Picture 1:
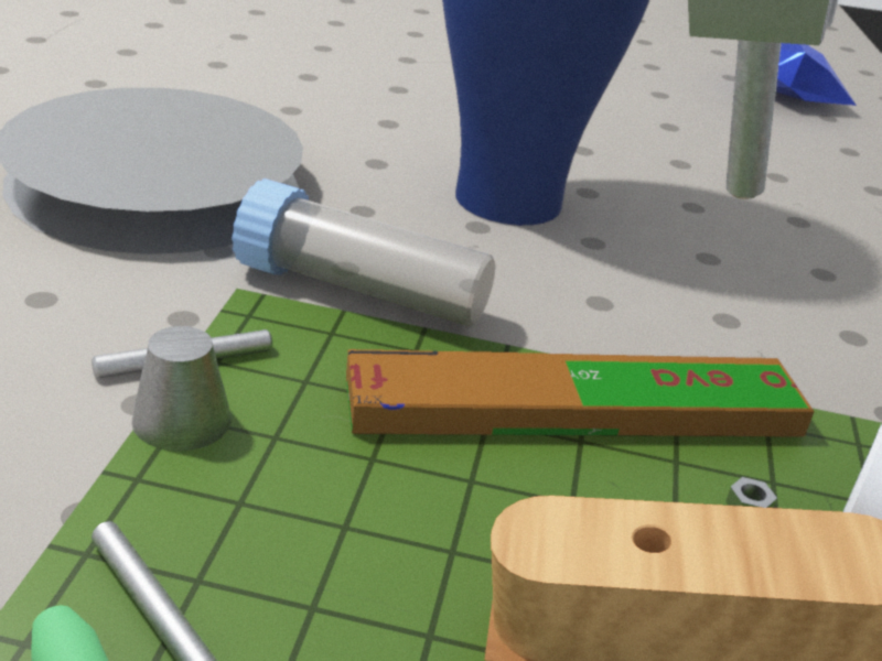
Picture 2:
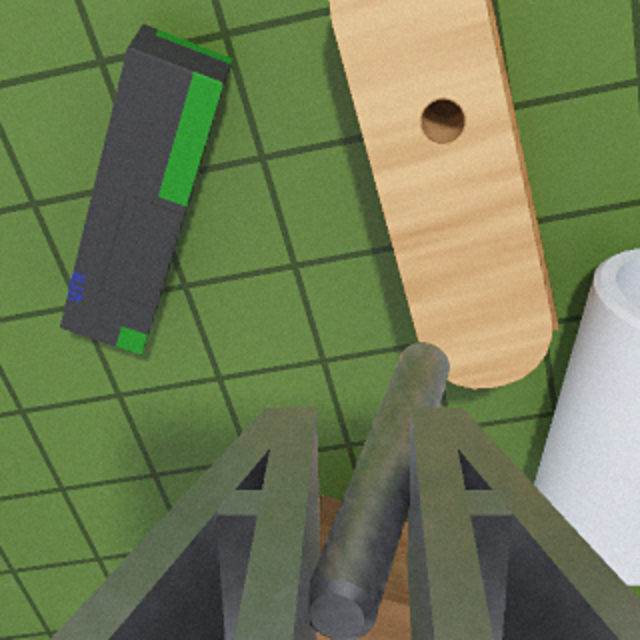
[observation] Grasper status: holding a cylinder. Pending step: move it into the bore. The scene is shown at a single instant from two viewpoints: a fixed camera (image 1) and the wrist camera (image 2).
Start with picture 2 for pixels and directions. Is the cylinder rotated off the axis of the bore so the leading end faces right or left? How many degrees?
Right, 6 degrees
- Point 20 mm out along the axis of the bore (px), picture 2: (439, 152)
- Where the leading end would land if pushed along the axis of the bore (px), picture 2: (442, 181)
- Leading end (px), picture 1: (744, 192)
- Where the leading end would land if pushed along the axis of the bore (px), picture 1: (704, 550)
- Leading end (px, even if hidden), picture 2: (425, 363)
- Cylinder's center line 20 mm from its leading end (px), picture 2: (395, 448)
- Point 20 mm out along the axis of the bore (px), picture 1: (658, 457)
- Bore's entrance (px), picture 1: (652, 538)
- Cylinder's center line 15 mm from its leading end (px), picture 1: (753, 102)
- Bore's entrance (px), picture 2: (442, 122)
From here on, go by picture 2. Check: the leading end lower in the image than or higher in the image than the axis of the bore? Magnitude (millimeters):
Lower, 10 mm
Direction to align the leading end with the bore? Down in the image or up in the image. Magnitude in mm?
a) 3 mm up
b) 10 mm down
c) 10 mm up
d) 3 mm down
c
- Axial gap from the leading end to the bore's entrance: 75 mm
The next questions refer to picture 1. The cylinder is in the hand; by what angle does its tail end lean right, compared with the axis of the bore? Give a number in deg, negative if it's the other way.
-1
